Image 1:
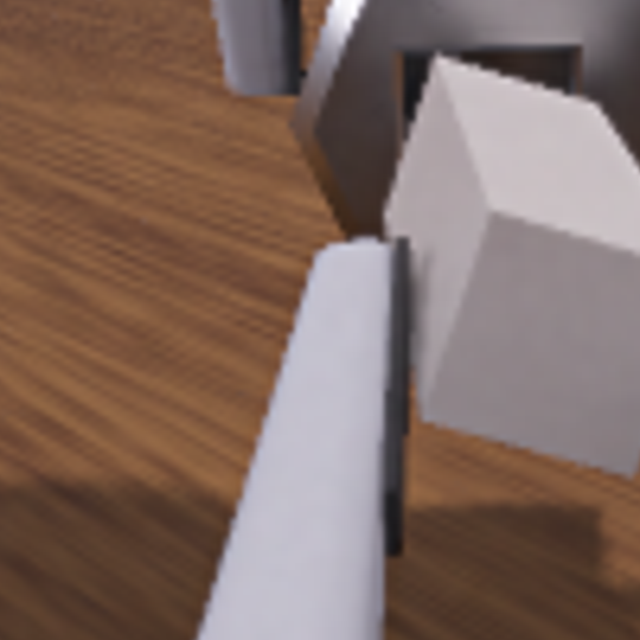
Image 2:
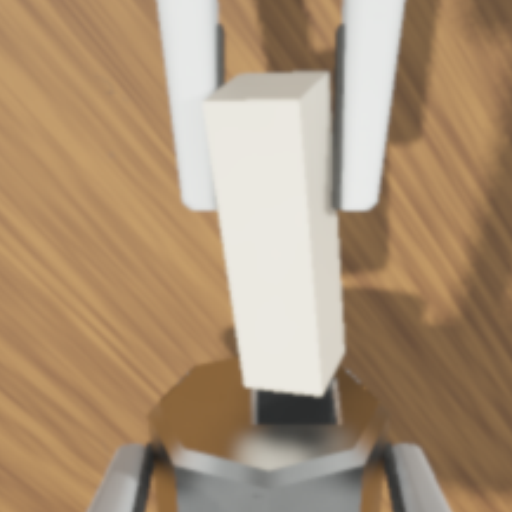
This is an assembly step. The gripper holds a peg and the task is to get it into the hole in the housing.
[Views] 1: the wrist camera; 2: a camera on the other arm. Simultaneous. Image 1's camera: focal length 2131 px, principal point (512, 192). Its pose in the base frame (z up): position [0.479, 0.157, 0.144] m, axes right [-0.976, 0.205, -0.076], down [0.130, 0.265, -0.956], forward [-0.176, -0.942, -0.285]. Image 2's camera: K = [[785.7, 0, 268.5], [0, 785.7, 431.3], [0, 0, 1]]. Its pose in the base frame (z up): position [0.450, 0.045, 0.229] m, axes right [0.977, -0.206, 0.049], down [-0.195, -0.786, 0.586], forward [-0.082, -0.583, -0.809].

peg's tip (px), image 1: (490, 159)
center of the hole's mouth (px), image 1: (490, 136)
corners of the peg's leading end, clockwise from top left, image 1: (435, 55), (596, 104), (543, 260), (384, 214)
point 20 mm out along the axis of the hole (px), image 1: (488, 198)
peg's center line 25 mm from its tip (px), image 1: (517, 228)
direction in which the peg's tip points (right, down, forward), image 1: [-0.10, -0.26, 0.96]
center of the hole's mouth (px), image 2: (295, 400)
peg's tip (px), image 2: (295, 368)
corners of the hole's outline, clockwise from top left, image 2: (255, 380), (332, 380), (338, 422), (254, 422)
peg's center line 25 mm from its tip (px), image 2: (284, 259)
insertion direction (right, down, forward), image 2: [0.00, 0.83, 0.56]
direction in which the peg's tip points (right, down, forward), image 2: [0.11, 0.79, 0.61]
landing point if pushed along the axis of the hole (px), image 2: (294, 400)
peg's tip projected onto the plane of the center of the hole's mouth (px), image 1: (491, 136)

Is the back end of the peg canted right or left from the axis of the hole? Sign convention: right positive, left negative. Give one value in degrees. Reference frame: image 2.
-5.9

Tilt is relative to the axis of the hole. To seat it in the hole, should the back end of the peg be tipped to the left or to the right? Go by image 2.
right

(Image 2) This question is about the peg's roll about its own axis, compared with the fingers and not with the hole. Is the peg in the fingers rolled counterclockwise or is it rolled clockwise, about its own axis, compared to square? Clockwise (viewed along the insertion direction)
clockwise

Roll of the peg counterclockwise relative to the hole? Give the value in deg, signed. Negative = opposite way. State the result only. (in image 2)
-20.0

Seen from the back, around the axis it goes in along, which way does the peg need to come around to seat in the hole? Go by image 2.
Counterclockwise

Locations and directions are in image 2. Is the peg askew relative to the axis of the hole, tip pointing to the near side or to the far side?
far side

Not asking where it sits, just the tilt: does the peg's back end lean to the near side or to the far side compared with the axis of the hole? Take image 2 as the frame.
near side
